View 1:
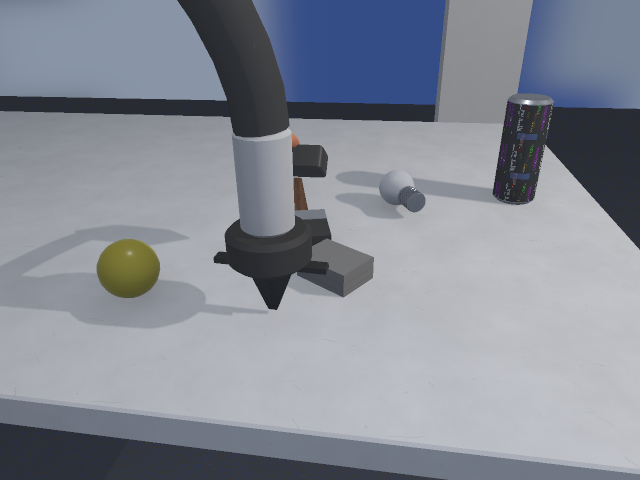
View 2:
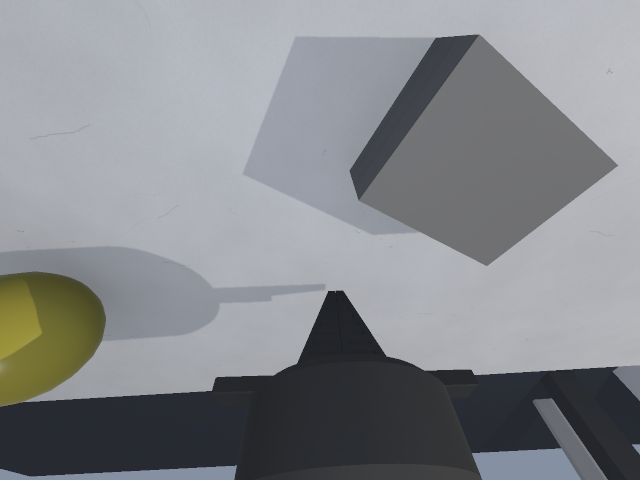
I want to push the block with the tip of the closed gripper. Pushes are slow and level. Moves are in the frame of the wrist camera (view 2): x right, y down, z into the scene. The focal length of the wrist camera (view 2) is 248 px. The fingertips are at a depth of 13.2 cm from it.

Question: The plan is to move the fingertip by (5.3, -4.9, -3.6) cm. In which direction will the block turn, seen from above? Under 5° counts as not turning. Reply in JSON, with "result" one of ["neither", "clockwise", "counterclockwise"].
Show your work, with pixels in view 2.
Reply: The push goes from (335, 293) to (477, 188).
In view 2, it goes mostly right.
The center of mass is at (465, 168). Projected to the push's height, it's at (456, 161).
The push's line passes below the center of mass.
Pushing right, below the center of mass, turns it counterclockwise.
Answer: {"result": "counterclockwise"}
